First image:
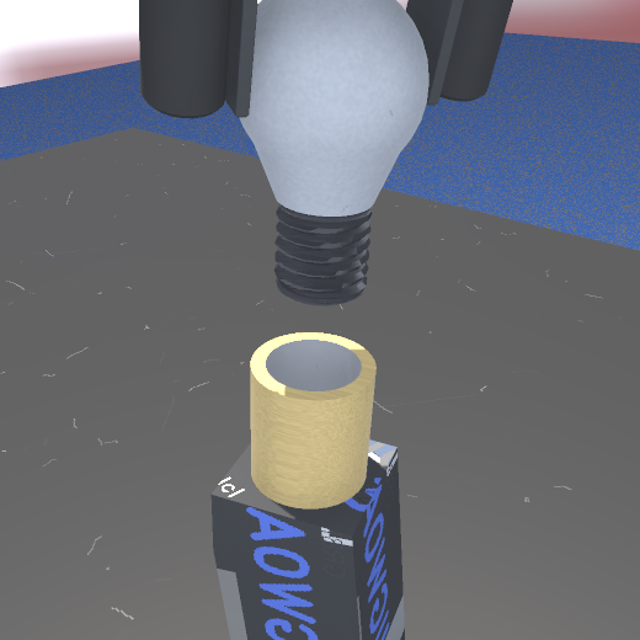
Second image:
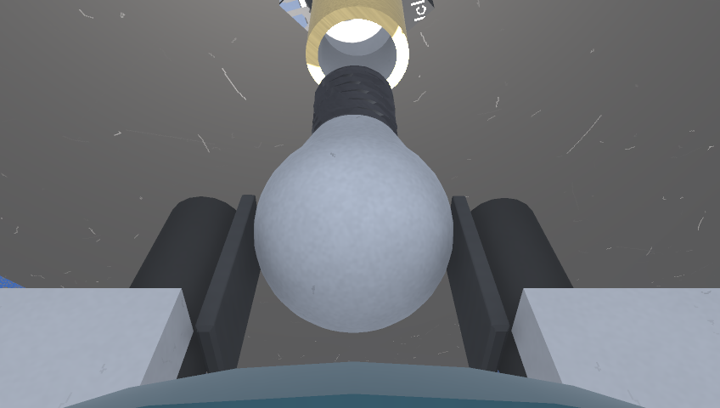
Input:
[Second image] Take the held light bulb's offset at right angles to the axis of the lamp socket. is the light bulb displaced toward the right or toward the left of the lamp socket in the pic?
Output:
toward the left
